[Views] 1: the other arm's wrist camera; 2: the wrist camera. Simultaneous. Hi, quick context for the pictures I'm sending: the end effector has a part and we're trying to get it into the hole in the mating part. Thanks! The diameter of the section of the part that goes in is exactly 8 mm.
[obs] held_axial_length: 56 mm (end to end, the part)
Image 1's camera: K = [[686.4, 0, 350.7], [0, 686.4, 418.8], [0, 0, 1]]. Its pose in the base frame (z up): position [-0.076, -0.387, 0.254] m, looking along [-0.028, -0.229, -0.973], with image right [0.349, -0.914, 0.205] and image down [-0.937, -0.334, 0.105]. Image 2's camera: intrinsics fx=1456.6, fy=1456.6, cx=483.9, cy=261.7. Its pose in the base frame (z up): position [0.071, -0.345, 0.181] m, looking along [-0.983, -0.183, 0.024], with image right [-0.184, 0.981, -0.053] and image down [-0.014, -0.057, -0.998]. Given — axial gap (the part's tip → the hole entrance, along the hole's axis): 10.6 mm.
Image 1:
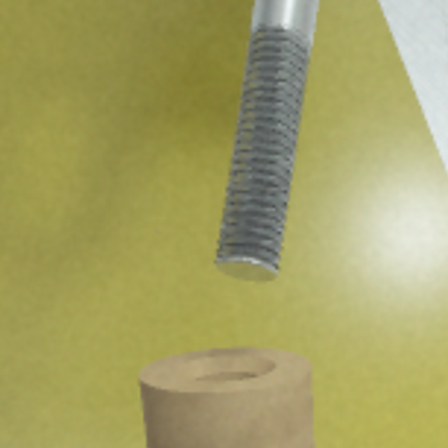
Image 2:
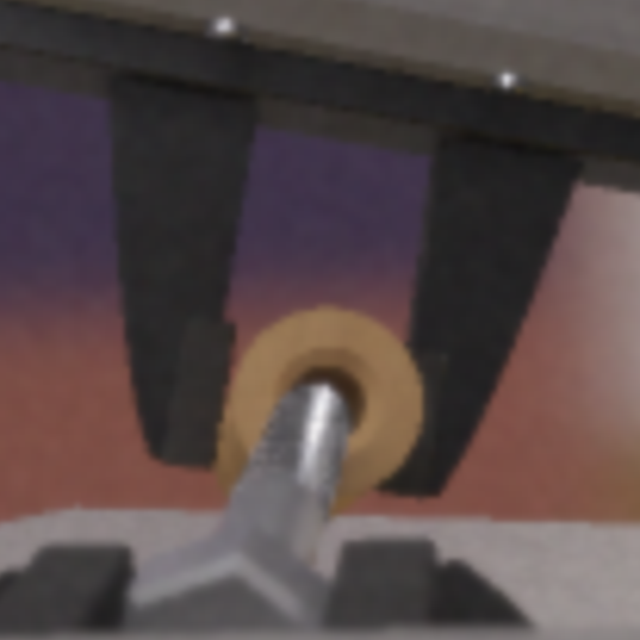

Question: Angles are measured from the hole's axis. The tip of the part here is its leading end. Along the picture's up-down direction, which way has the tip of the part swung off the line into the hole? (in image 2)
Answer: Upward

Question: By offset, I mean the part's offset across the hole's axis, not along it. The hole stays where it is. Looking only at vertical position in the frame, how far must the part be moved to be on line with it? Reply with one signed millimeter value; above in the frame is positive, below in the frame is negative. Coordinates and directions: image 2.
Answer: +4.1 mm
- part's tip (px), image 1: (246, 272)
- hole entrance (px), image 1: (226, 367)
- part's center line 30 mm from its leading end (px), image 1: (281, 40)
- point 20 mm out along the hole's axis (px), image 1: (213, 190)
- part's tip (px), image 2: (311, 422)
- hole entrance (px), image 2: (329, 400)
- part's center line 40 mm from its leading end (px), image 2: (255, 573)
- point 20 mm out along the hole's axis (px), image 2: (354, 364)
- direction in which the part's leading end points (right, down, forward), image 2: [-0.02, -0.16, 0.99]
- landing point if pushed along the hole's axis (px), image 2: (301, 438)
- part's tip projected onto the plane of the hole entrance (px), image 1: (251, 358)

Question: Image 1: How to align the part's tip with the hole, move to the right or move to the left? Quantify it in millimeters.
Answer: left, 3.1 mm
